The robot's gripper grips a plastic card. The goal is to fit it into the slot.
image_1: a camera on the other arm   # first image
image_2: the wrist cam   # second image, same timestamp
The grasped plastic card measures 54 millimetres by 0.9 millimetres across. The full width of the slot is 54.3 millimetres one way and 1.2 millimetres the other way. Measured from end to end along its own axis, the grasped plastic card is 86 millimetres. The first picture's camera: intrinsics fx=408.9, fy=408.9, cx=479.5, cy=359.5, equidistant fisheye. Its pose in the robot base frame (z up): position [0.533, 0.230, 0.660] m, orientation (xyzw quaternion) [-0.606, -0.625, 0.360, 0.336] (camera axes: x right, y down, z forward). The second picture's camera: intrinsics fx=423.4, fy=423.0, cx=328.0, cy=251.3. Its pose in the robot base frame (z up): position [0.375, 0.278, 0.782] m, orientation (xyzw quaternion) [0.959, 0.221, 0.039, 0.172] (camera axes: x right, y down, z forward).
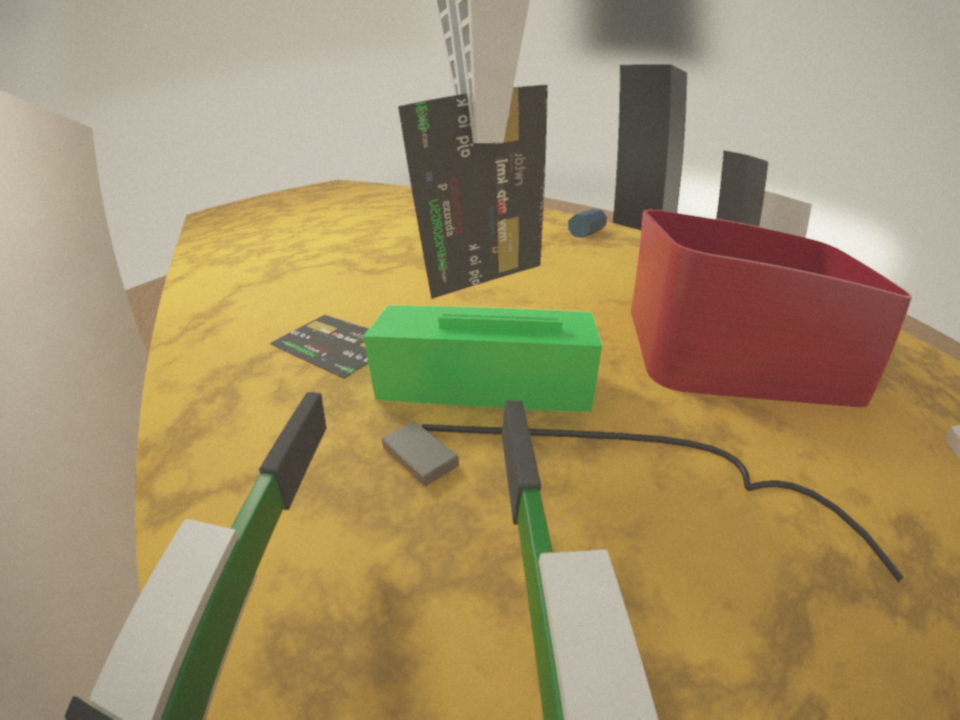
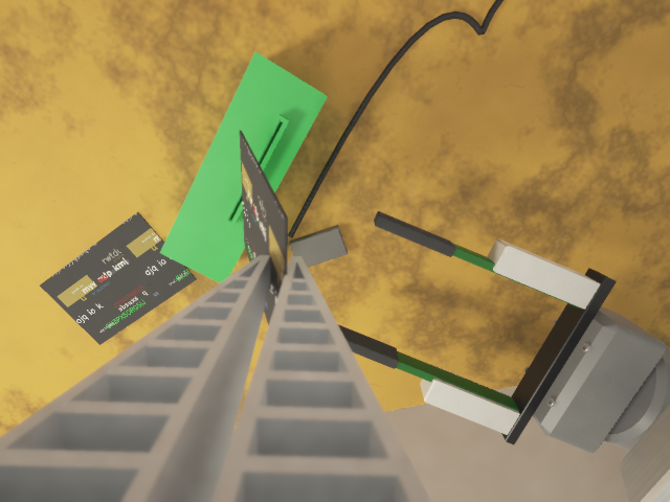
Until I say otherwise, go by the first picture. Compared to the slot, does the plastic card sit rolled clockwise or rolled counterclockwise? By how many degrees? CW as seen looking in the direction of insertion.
Counterclockwise, 28°
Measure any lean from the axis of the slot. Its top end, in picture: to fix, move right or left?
right
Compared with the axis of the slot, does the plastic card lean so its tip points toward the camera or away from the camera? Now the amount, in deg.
Away, 20°
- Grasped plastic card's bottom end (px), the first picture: (487, 281)
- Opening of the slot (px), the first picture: (500, 317)
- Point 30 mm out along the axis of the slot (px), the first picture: (500, 255)
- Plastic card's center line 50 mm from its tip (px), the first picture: (482, 182)
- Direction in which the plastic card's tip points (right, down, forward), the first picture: [0.05, 0.62, 0.78]
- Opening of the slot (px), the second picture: (254, 173)
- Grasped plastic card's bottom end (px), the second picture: (242, 191)
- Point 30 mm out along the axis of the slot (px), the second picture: (243, 185)
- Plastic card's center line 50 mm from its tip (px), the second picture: (262, 244)
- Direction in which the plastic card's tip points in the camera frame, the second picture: [-0.30, -0.49, 0.82]
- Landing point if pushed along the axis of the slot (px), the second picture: (249, 183)
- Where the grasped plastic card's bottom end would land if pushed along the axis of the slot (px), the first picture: (487, 316)
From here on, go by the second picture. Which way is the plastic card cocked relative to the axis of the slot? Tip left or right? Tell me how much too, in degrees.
Left, 18°
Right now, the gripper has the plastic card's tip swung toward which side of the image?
Left
